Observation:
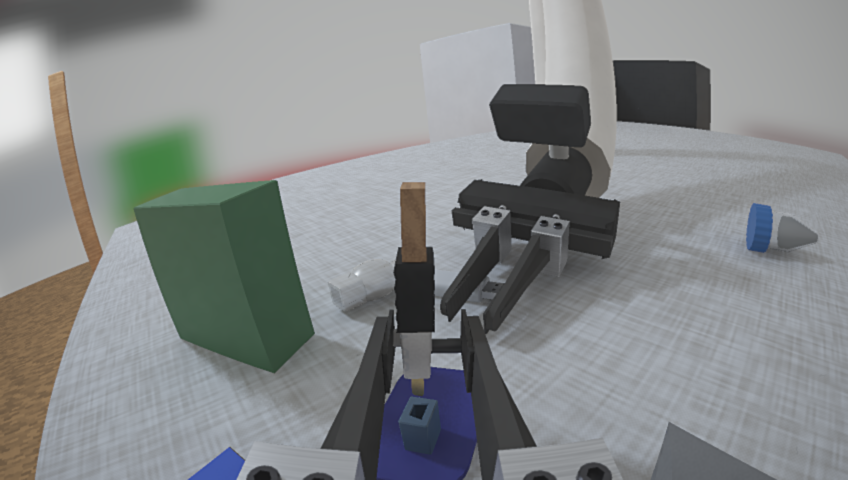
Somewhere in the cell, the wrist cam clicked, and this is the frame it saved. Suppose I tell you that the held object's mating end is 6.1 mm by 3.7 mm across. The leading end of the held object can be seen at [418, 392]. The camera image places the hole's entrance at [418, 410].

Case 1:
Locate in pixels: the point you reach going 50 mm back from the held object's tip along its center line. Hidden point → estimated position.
[414, 240]
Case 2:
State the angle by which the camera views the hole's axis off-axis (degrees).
43.4°
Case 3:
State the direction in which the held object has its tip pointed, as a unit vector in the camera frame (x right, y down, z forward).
[0.01, 0.95, 0.30]
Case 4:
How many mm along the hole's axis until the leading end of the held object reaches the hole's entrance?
6.2 mm
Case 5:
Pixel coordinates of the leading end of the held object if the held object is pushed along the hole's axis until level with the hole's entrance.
[420, 405]
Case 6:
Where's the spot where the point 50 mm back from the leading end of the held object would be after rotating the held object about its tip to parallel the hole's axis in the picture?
[395, 245]
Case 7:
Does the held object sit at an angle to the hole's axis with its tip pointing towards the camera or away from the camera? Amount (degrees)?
towards, 3.2°
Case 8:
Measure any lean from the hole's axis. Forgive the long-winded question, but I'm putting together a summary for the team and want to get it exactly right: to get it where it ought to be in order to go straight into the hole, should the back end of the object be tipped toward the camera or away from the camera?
Toward
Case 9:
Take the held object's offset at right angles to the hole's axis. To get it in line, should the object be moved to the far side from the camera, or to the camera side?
To the camera side, 2.2 mm.
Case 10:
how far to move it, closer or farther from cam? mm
closer, 2.2 mm
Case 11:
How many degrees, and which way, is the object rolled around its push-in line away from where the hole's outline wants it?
17.4° counterclockwise.
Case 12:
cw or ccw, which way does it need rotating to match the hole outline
cw
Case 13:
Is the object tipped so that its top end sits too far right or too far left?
right
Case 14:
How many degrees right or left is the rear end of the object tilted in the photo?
5.6° right.
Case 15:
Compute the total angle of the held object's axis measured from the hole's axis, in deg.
6.5°
